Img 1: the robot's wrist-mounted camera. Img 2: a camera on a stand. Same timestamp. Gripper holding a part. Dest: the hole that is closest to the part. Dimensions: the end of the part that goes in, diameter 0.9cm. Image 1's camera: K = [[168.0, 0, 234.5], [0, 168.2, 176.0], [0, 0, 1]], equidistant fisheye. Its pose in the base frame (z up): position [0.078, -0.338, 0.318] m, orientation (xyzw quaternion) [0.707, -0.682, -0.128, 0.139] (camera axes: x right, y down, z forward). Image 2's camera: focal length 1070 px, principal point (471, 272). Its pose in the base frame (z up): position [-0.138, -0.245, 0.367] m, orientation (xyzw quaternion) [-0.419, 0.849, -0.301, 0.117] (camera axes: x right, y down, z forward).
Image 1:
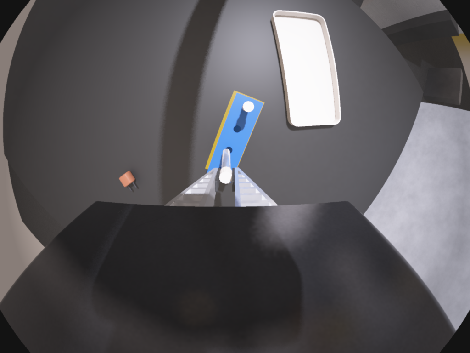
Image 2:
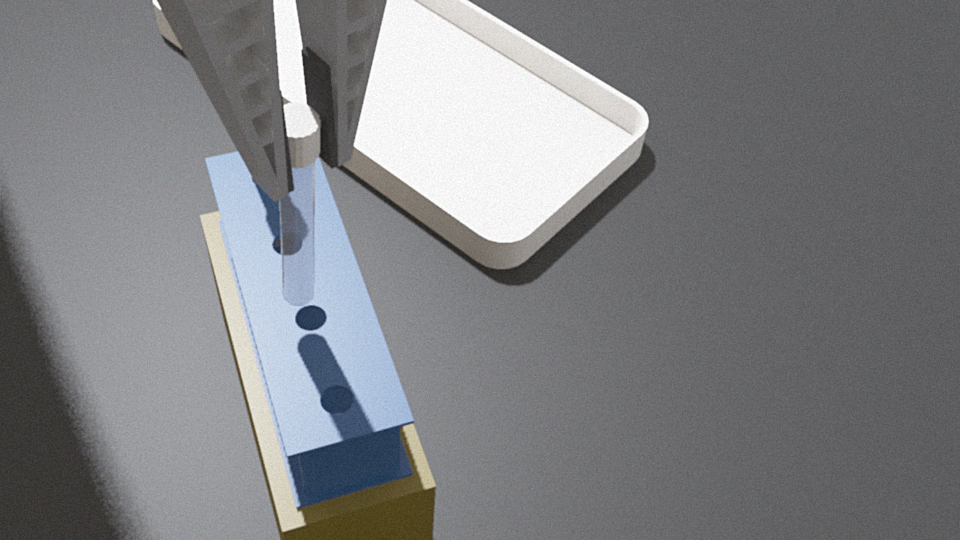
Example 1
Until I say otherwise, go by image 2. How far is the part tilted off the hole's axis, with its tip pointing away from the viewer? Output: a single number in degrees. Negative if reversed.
2

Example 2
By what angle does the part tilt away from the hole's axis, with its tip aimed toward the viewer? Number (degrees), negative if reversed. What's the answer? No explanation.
-2

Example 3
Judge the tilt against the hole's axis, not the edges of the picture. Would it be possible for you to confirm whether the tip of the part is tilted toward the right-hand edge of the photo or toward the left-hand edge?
It is tilted toward the left-hand edge.

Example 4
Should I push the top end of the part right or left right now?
Left

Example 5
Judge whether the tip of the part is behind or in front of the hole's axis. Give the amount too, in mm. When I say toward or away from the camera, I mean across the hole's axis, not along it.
in front, 0.8 mm
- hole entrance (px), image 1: (228, 150)
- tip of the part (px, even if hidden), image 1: (226, 152)
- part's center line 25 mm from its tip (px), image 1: (226, 158)
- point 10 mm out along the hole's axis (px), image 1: (228, 151)
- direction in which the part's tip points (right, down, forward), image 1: [-0.04, -0.43, 0.90]
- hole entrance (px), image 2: (310, 317)
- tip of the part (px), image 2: (298, 294)
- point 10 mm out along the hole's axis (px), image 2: (308, 298)
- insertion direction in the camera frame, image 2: [-0.05, 0.61, 0.79]
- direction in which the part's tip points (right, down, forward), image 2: [-0.12, 0.58, 0.80]
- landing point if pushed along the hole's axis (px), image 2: (301, 321)
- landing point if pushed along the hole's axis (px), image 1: (226, 149)

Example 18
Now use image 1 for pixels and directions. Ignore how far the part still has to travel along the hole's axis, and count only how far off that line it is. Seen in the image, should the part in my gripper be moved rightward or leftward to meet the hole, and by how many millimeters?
Rightward, 2.8 mm

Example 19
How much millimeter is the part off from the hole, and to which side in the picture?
2.8 mm to the left
